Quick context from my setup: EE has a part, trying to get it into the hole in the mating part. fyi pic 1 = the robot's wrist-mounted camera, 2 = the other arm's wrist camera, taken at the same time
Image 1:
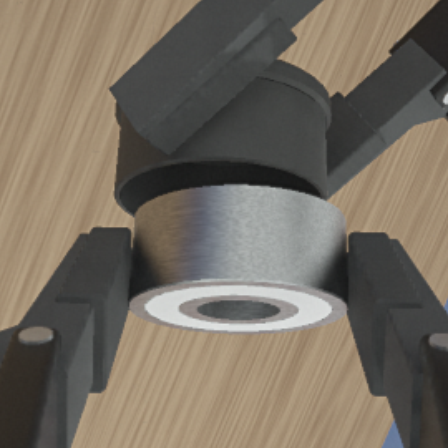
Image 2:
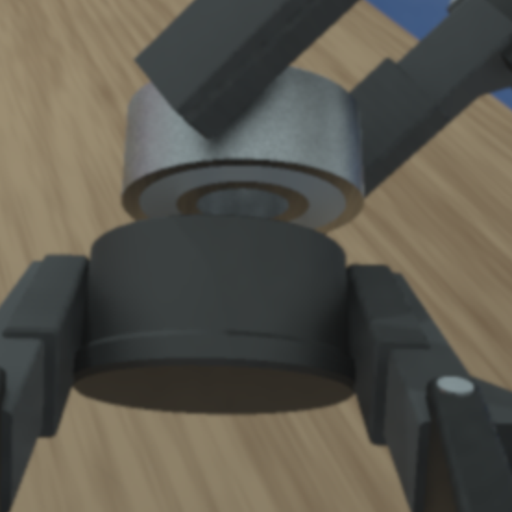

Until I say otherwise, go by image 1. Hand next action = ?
Move the part 4 mm left and 7 mm away from the camera. Then push it straight in.
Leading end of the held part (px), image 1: [240, 223]
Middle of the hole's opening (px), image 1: [220, 201]
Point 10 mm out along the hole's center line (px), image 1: [219, 246]
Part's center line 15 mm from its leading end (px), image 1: [238, 296]
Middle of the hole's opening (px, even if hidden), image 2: [218, 255]
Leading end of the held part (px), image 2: [242, 205]
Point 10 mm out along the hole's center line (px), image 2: [220, 203]
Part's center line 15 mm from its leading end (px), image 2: [243, 129]
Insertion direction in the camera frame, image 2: [-0.02, 0.89, -0.46]
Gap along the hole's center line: 7 mm
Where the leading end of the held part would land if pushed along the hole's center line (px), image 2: [241, 244]
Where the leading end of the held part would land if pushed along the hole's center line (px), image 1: [241, 190]
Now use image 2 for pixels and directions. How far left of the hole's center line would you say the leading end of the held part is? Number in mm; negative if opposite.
-4
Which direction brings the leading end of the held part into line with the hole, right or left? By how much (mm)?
Left, 4 mm
